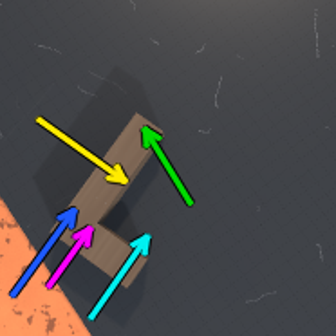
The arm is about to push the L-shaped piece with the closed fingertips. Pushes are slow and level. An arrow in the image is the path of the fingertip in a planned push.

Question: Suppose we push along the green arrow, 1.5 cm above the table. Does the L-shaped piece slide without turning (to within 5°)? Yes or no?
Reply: No
